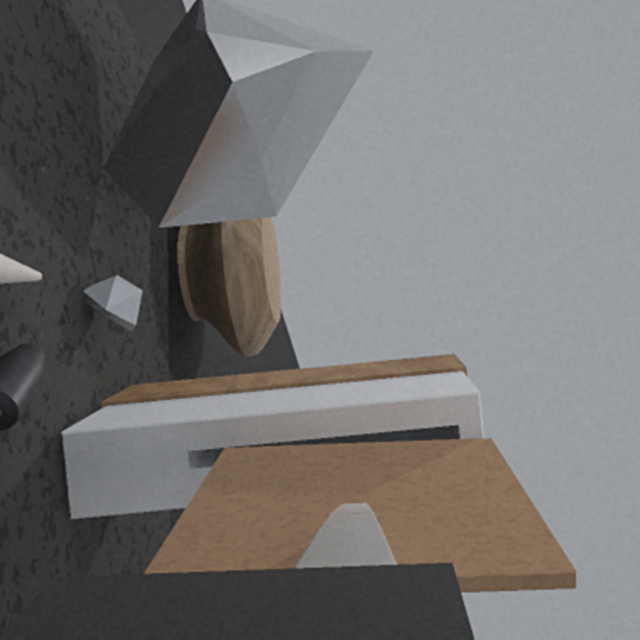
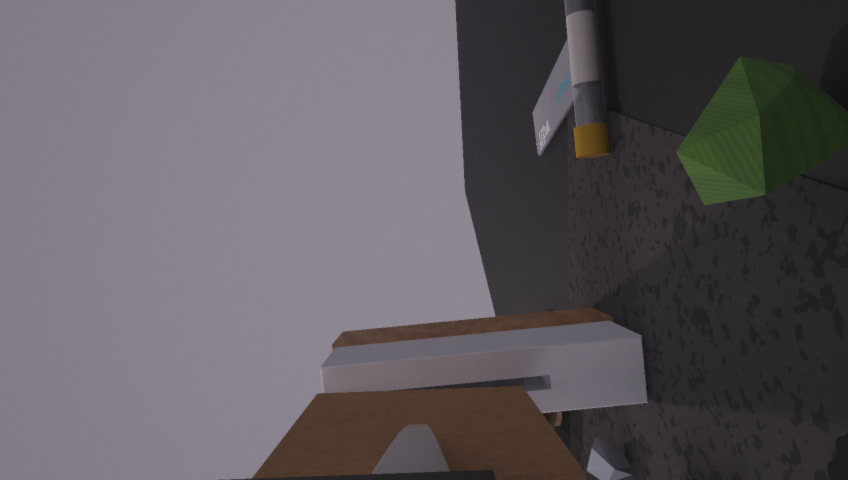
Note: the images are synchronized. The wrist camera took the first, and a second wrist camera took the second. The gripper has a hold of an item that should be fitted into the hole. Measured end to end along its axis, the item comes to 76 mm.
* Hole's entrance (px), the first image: (324, 447)
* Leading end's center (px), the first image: (358, 448)
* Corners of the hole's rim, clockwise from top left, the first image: (187, 451), (458, 424), (460, 442), (189, 469)
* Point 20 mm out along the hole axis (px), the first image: (319, 469)
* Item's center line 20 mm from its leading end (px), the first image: (357, 472)
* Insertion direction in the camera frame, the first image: [0.00, -0.01, 1.00]
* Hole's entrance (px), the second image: (446, 392)
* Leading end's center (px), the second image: (420, 393)
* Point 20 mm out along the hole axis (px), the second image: (448, 410)
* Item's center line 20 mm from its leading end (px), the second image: (419, 410)
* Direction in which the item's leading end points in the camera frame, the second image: [0.00, 0.02, 1.00]
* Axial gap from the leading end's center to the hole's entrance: 1.4 mm
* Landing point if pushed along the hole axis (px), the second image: (420, 392)
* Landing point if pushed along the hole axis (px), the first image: (358, 446)

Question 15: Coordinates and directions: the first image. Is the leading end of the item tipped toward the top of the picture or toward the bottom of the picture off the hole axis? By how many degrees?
2 degrees up

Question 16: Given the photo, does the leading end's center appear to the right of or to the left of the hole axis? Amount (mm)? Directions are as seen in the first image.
9.0 mm right

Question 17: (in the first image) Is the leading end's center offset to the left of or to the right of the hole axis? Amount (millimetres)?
9.0 mm right

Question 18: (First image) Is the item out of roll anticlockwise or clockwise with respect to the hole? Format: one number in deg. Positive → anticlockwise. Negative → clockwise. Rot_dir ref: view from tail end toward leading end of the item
-3

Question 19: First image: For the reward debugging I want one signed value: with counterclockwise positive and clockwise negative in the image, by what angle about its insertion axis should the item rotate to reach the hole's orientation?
3°

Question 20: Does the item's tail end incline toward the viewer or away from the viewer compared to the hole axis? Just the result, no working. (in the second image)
Toward

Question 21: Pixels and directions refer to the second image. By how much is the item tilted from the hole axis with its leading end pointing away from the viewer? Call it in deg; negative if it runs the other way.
2
